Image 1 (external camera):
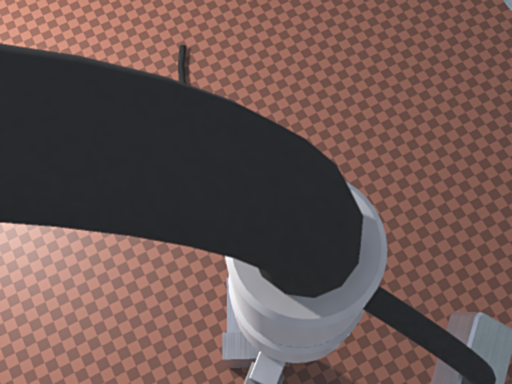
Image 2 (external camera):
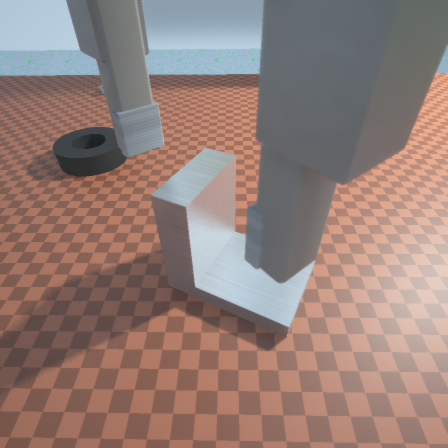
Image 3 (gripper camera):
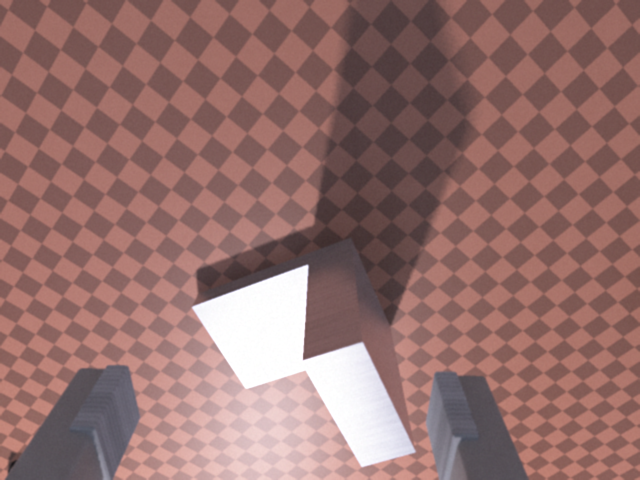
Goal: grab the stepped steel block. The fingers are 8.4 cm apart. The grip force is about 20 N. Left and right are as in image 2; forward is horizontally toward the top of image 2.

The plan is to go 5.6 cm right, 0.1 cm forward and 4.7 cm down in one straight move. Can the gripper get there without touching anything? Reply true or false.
false
